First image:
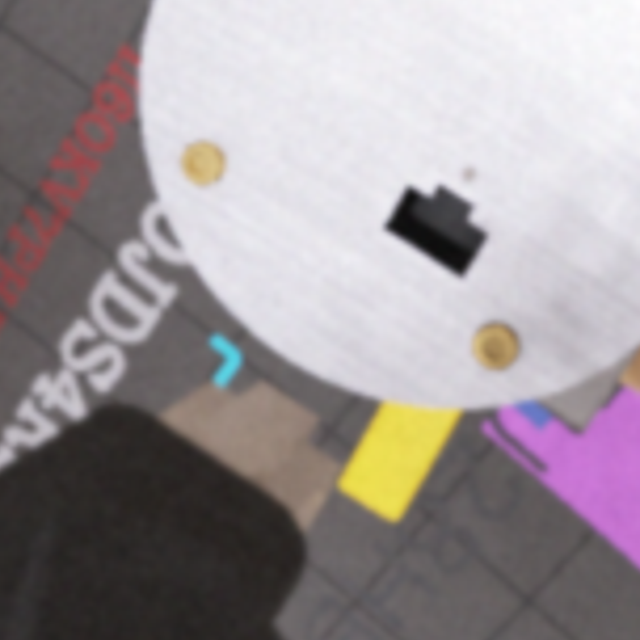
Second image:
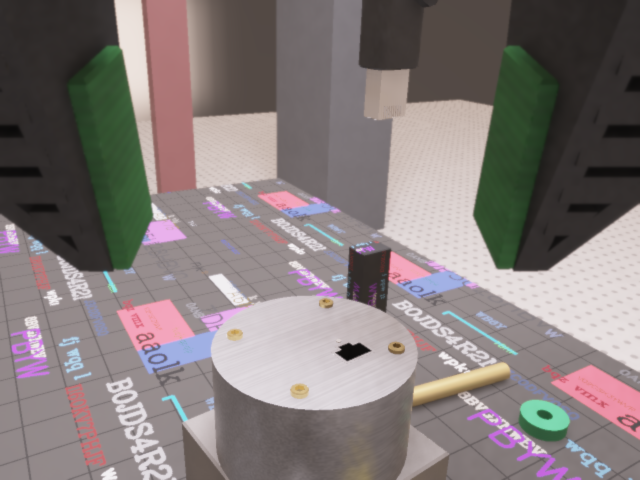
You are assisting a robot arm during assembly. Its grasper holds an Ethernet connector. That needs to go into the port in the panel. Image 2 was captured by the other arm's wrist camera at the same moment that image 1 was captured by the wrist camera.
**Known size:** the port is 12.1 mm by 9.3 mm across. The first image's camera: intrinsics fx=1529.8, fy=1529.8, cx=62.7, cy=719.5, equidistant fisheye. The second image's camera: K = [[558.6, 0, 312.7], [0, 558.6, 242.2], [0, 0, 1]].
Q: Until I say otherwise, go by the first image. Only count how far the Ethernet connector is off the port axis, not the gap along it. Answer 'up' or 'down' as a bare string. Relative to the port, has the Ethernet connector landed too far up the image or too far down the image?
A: down
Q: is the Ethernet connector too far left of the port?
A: no
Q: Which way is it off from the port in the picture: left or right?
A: Right
